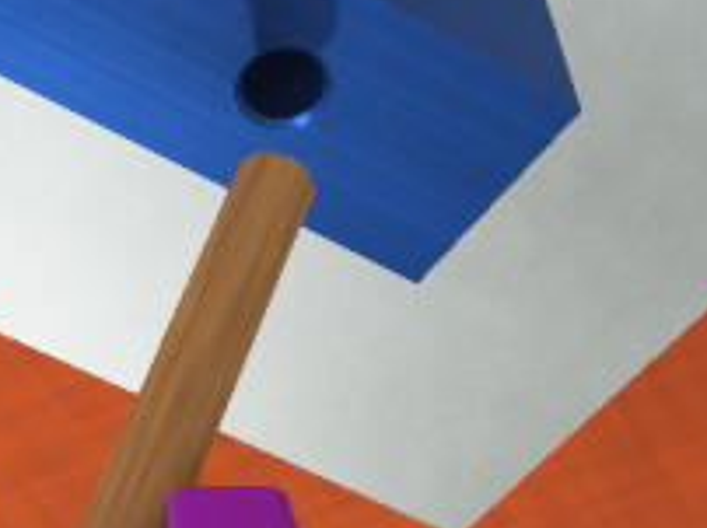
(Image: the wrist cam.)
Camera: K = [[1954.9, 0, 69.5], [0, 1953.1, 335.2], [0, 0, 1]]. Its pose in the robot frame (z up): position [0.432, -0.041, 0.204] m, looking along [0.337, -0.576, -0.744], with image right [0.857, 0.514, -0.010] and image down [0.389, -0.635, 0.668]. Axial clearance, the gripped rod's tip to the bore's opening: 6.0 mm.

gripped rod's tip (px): (277, 177)
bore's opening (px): (283, 89)
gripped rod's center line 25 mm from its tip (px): (139, 503)
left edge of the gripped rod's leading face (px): (239, 172)
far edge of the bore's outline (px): (287, 123)
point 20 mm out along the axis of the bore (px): (309, 299)
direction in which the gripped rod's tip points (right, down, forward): [0.36, -0.74, 0.57]
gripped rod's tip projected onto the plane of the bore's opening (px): (271, 119)
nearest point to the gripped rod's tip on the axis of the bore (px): (290, 146)
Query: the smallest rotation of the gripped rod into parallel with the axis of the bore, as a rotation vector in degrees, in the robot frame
[-19, 12, 0]
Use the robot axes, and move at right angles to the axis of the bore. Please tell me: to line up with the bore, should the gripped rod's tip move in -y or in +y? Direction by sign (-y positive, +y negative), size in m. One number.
-0.0023
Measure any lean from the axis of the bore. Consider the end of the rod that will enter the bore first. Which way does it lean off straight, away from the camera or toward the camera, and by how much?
Toward the camera, 7°
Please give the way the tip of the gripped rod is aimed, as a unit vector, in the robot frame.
[0.21, 0.32, -0.92]
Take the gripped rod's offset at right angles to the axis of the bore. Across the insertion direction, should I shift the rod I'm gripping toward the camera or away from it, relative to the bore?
I should shift it toward the camera.
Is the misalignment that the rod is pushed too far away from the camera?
Yes
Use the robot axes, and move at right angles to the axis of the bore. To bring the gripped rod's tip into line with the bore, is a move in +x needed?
no
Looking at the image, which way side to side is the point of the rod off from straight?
Right
